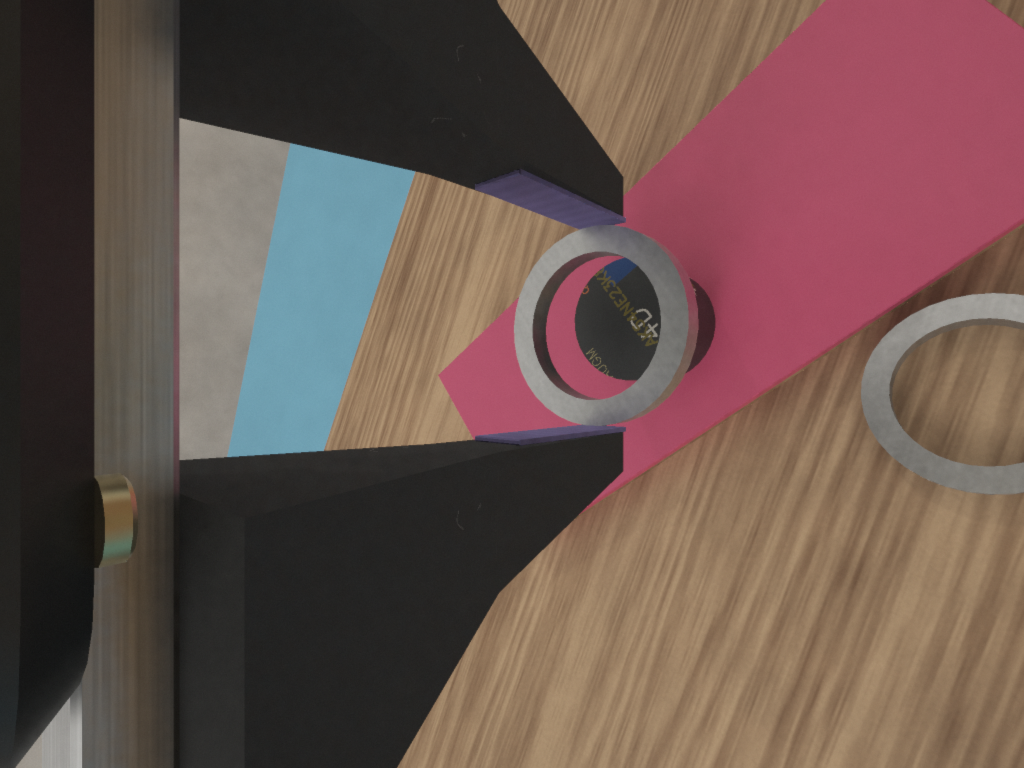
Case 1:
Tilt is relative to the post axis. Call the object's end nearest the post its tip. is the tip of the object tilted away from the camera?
no
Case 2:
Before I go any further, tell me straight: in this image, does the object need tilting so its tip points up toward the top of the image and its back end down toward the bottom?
No
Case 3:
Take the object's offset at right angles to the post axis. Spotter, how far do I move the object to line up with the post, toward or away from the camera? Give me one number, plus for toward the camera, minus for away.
-1.3 mm
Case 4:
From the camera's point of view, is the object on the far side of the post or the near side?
The near side
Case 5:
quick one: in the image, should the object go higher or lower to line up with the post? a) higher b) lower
a
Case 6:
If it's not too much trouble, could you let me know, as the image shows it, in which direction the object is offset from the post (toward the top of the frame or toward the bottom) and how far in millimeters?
Toward the bottom of the frame, 2.8 mm
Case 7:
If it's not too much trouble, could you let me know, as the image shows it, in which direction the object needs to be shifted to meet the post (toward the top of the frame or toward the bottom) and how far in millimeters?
Toward the top of the frame, 2.8 mm
